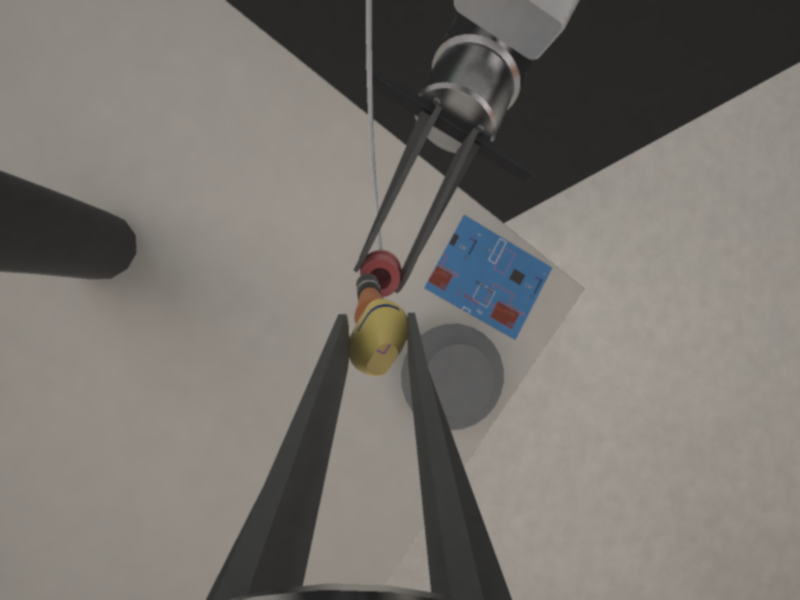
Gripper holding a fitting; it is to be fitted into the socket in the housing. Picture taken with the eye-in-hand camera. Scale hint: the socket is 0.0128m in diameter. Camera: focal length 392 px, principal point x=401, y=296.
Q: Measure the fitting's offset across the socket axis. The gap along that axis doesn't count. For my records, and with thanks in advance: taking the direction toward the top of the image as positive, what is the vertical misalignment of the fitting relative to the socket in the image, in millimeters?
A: -2.1 mm
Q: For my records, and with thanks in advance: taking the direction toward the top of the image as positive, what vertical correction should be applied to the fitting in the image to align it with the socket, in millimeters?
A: +2.1 mm
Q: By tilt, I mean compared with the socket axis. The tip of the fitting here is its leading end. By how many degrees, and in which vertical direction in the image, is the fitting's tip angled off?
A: 6° up
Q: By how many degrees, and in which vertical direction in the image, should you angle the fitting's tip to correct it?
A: 6° down
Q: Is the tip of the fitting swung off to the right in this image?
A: No.
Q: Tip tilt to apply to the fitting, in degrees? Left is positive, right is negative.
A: -7°
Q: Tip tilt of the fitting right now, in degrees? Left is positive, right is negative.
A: +7°
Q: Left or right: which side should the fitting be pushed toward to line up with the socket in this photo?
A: right
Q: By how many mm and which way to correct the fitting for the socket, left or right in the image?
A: 7.0 mm right
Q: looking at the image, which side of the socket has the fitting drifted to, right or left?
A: left
